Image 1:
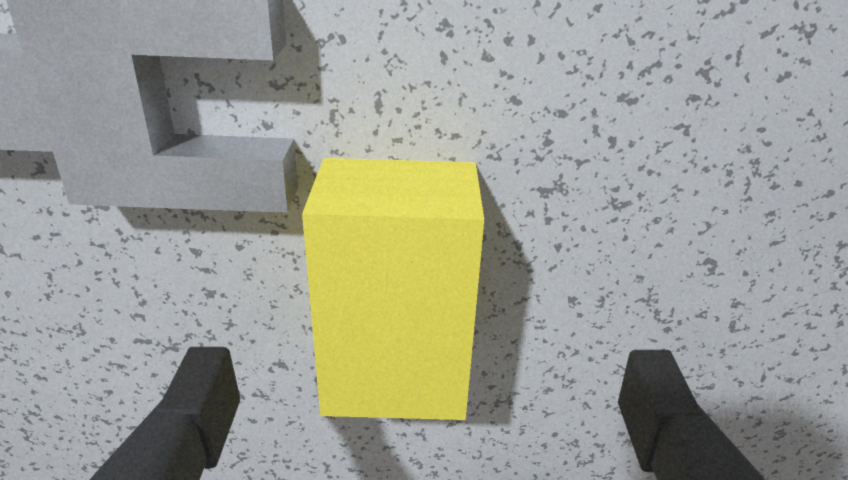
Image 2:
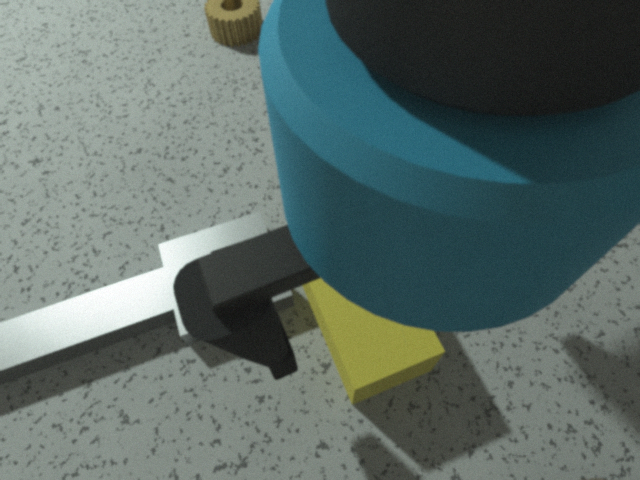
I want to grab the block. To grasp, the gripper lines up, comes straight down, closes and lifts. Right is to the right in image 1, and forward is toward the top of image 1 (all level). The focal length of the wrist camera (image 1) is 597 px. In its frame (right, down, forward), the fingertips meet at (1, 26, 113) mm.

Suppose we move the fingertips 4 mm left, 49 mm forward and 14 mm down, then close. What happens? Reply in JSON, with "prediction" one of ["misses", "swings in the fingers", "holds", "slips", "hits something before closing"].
{"prediction": "misses"}

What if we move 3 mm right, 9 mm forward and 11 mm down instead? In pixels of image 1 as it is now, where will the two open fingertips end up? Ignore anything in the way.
(257, 300) and (629, 302)
